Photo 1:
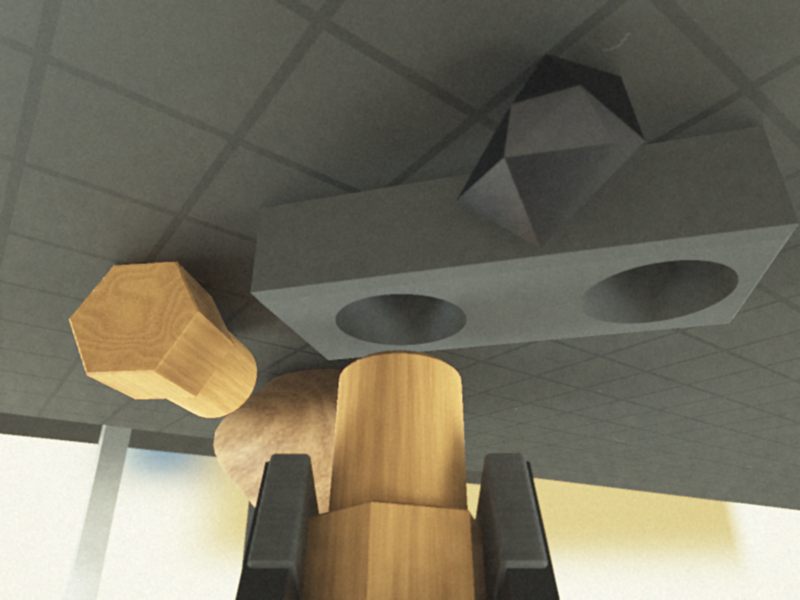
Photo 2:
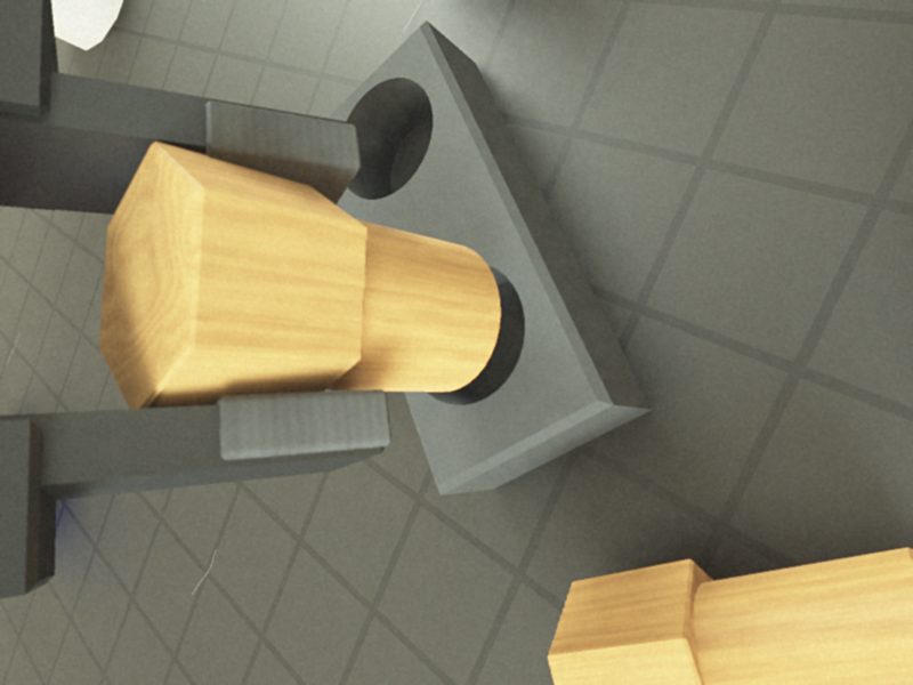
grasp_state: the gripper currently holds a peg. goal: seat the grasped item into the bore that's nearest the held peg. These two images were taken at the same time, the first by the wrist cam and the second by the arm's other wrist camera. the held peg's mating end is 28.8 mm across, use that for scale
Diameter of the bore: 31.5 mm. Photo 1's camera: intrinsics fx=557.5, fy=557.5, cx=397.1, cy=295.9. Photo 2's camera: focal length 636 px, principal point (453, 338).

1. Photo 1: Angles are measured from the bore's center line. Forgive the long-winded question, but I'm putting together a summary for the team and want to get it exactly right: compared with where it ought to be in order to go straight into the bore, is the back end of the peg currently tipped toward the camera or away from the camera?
Toward

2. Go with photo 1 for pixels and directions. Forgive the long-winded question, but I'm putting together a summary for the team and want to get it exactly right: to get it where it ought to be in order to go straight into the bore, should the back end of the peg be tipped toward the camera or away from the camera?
Away

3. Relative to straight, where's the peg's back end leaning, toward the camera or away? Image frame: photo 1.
It's leaning toward the camera.

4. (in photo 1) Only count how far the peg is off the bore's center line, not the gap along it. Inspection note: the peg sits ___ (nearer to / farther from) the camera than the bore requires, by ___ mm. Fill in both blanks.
Farther from, 5.5 mm

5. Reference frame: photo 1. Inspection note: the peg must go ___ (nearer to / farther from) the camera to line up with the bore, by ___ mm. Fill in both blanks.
Nearer to, 5.5 mm

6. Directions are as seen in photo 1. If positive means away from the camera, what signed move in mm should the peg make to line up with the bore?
-5.5 mm
